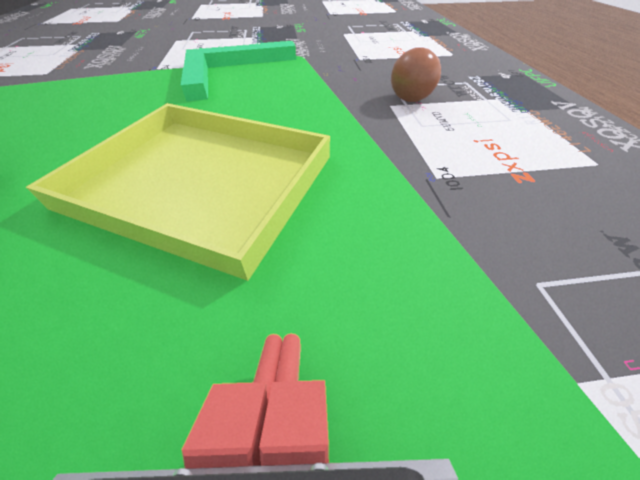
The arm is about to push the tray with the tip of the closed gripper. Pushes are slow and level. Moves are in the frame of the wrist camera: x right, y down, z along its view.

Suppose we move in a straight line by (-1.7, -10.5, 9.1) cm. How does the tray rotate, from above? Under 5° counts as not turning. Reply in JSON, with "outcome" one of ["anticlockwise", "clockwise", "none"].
{"outcome": "anticlockwise"}

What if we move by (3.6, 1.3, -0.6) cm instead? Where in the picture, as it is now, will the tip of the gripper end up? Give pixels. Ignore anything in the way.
(355, 376)

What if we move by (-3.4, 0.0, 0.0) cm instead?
(216, 344)

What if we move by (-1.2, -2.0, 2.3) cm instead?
(268, 296)

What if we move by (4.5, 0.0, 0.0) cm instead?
(371, 344)

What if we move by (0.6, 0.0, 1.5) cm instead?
(297, 334)
